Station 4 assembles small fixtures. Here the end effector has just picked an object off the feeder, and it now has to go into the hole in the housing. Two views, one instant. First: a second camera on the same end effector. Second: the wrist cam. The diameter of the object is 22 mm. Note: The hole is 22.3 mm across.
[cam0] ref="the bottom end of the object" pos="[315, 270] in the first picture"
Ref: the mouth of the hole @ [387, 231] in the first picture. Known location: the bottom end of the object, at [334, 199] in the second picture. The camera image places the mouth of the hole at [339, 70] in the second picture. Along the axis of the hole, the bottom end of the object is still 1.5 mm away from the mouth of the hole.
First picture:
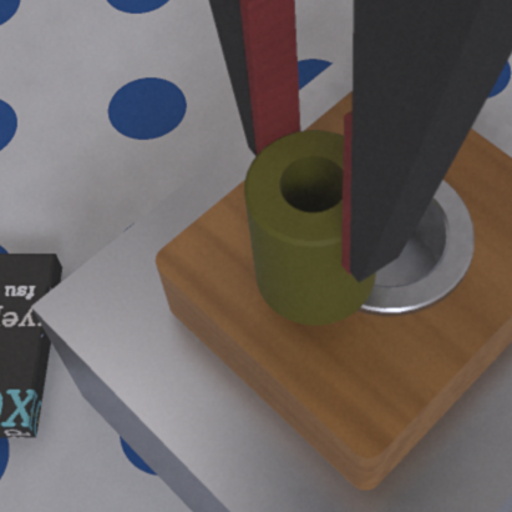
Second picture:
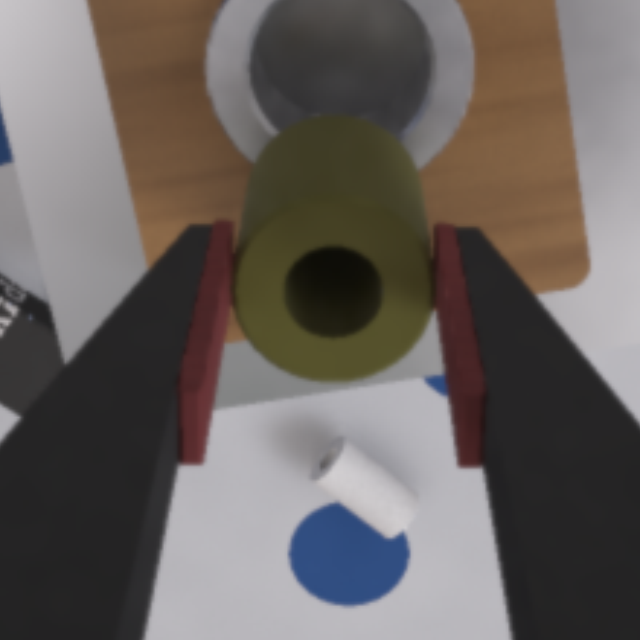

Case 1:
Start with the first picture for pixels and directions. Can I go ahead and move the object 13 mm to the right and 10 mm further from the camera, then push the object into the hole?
Yes. It's already straight, so go ahead.
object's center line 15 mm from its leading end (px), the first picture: [314, 228]
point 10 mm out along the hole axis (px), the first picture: [390, 203]
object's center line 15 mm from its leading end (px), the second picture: [333, 244]
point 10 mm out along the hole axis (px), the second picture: [339, 93]
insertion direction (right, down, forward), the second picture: [0.00, -0.30, 0.95]
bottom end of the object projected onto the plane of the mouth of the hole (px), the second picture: [334, 194]
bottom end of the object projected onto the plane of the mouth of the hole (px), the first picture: [316, 273]
